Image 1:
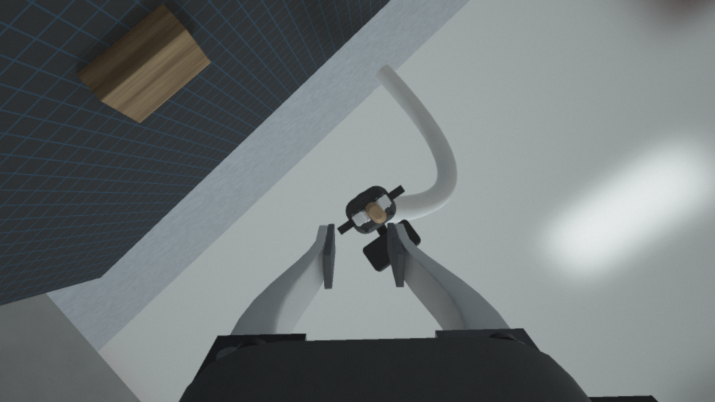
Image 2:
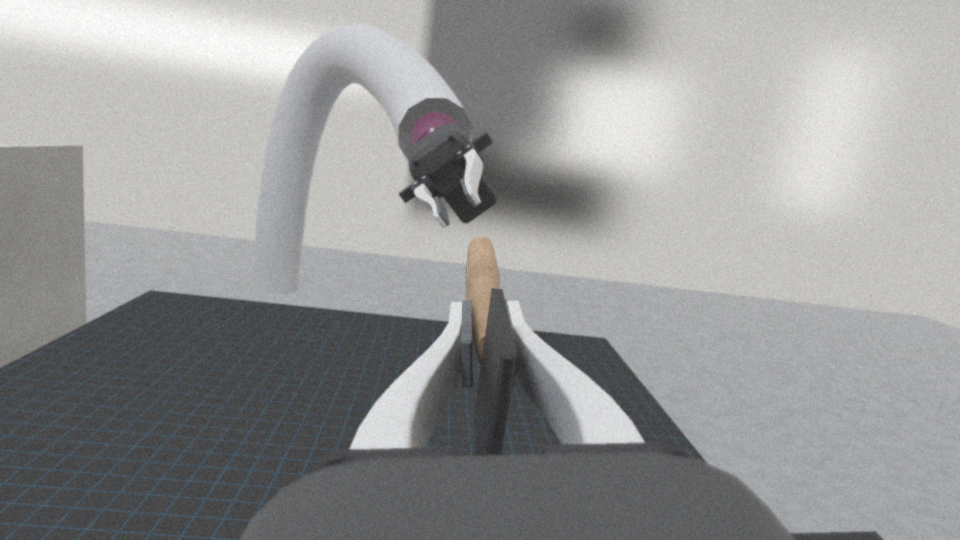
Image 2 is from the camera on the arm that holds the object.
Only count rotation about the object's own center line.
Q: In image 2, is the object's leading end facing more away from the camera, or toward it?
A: away
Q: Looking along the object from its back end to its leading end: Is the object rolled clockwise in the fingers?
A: yes
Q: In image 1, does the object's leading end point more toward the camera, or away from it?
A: toward
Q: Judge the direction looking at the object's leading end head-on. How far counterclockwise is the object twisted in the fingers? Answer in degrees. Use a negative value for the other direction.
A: 8
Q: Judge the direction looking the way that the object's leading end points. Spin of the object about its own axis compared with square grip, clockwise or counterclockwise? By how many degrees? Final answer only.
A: clockwise, 8 deg
